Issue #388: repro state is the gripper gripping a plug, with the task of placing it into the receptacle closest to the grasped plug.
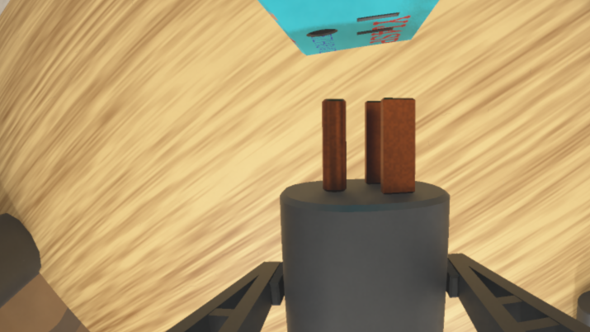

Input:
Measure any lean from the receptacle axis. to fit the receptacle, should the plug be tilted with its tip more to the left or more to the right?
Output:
left

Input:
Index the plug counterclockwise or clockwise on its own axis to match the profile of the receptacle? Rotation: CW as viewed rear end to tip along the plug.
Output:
counterclockwise

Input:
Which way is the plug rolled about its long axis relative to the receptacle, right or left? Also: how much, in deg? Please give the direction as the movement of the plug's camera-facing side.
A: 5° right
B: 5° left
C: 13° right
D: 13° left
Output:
C

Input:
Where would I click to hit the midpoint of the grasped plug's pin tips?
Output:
(363, 99)

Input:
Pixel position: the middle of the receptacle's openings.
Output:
(351, 28)

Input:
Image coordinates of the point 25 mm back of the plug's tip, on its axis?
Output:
(363, 223)

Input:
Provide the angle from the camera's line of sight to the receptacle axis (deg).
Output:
78

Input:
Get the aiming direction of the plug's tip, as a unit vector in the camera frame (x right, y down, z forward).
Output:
[0.00, -1.00, -0.05]

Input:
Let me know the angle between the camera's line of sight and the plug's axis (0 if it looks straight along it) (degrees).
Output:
87

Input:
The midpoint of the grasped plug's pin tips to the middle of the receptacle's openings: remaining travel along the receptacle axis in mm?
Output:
14.5 mm

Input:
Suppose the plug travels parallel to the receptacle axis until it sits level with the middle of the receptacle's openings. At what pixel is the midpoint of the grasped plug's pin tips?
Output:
(352, 28)
